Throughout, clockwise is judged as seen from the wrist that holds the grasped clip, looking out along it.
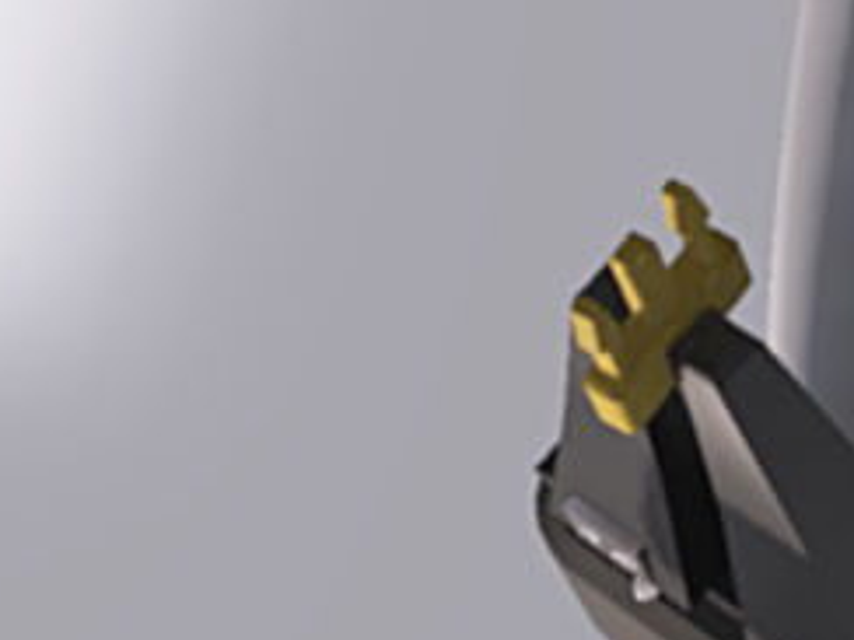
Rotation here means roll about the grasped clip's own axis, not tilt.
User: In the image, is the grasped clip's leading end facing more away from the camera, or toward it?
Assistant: toward
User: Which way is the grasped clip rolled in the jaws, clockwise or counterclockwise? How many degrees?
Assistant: clockwise, 4.7°
